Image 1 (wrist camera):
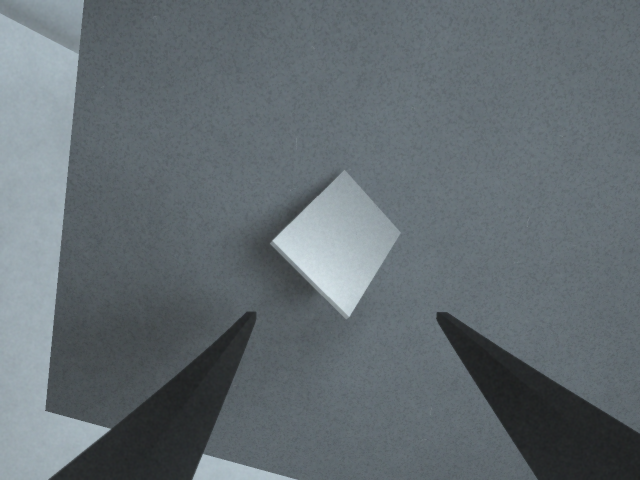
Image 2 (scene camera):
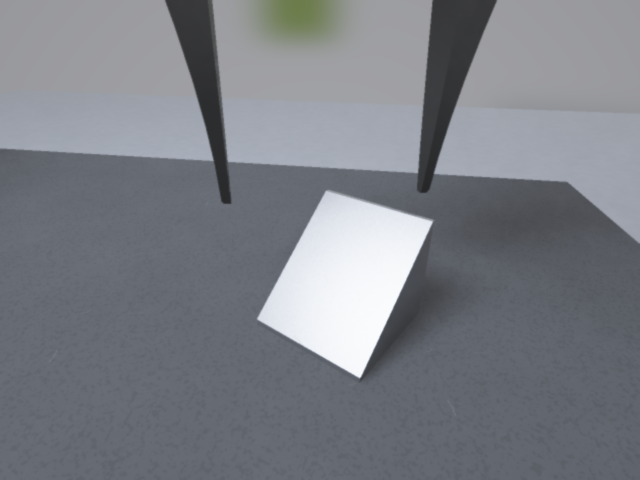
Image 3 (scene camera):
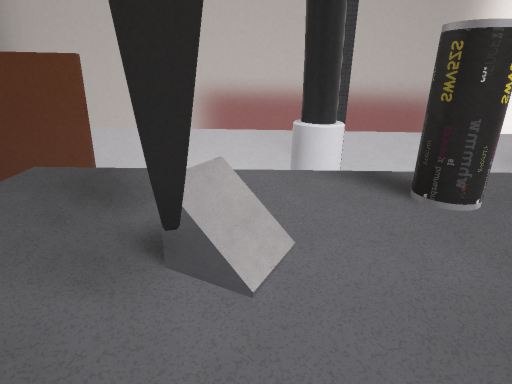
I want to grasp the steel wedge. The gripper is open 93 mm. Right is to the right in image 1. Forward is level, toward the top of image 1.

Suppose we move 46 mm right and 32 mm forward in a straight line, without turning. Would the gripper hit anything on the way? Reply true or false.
true
